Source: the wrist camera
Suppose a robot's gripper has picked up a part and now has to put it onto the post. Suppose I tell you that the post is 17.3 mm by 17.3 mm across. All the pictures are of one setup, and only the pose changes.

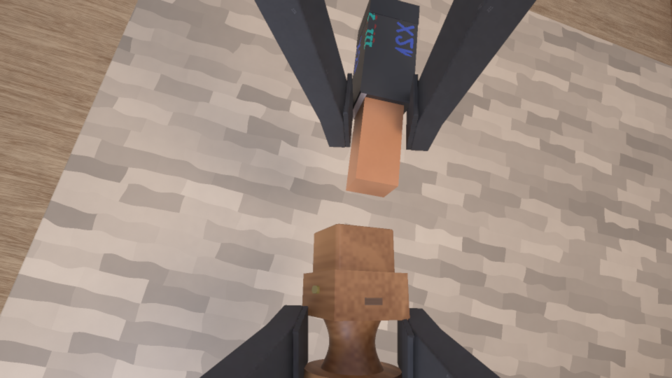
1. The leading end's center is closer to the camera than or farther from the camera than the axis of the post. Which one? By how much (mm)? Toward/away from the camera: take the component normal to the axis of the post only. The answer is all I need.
closer, 1.5 mm

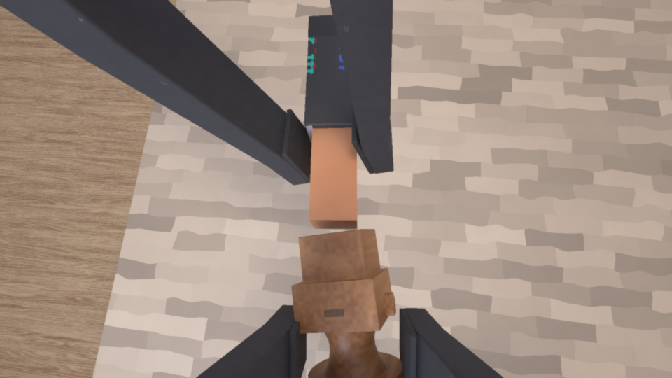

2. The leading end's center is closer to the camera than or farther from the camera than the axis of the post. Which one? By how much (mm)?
closer, 0.6 mm

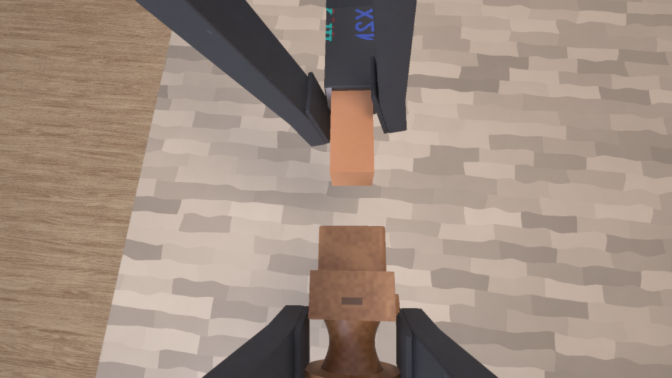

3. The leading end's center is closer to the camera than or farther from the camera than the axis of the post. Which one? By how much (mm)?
0.0 mm

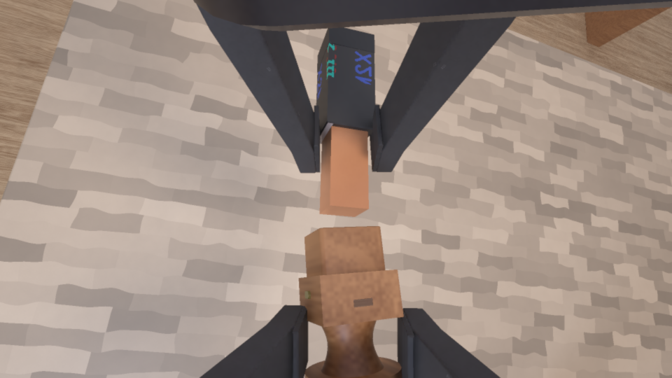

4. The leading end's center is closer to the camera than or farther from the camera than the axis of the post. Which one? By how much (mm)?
closer, 15.3 mm
